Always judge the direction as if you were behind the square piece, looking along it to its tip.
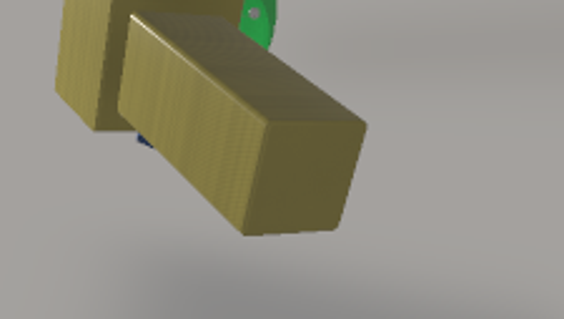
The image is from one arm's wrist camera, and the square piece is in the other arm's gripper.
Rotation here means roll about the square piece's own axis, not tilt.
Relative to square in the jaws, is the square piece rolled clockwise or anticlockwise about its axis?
clockwise
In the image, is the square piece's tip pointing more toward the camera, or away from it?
toward
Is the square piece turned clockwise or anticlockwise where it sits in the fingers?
clockwise
